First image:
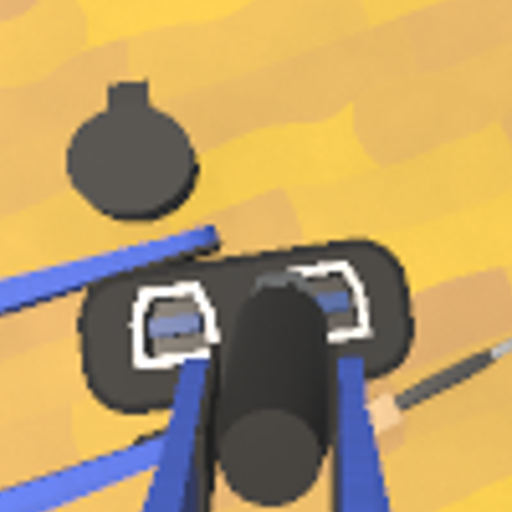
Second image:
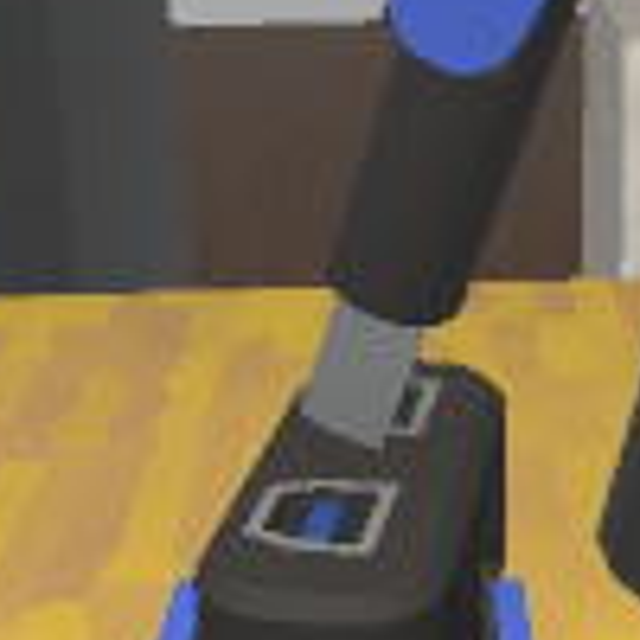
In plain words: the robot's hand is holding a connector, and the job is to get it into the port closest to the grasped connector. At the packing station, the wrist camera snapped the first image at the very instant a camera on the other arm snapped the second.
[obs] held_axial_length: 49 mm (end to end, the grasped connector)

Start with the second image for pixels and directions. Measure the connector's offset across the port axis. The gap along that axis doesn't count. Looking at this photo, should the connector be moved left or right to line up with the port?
It should be moved right.
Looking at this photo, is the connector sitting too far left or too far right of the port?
It's sitting too far left.
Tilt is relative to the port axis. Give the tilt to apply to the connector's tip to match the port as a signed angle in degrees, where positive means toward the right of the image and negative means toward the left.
+18°
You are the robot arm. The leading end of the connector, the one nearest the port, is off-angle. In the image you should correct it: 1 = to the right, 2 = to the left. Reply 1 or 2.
1
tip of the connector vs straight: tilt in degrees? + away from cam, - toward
+8°
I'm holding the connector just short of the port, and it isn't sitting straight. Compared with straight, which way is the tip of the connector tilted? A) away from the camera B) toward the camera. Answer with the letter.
A
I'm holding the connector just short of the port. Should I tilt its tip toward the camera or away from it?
Toward the camera.
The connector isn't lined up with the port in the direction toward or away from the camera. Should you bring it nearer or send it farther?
Farther
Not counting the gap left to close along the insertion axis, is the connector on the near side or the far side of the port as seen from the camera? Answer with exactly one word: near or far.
near
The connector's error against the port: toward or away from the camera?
Toward
